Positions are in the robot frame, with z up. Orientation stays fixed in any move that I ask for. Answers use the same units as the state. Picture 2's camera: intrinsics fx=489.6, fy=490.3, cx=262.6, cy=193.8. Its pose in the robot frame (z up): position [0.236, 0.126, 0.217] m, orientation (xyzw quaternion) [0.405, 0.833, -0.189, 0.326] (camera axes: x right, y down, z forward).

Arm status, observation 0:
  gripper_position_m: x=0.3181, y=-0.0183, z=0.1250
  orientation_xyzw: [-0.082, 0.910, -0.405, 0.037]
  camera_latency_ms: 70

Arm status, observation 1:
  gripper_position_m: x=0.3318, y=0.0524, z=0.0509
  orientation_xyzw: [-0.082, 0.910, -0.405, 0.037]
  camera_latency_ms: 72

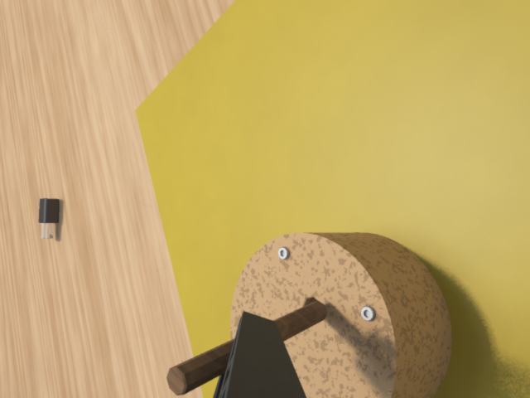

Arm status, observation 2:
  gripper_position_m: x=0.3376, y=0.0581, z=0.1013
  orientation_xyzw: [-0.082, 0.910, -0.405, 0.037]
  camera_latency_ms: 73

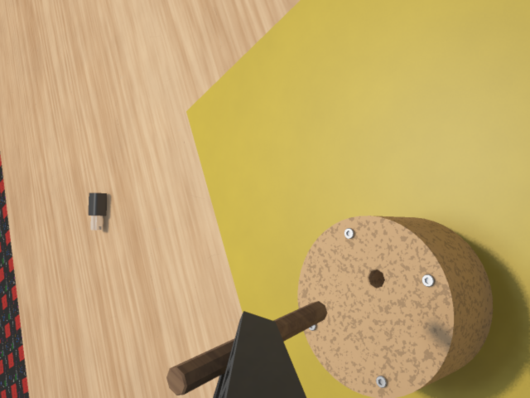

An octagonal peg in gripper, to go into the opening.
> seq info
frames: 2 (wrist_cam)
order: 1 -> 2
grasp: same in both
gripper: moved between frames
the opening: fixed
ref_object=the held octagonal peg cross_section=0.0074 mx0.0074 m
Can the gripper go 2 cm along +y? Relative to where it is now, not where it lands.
x=0.0000, y=0.0200, z=0.0000

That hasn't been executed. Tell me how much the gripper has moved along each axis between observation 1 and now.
x=0.0058, y=0.0057, z=0.0504
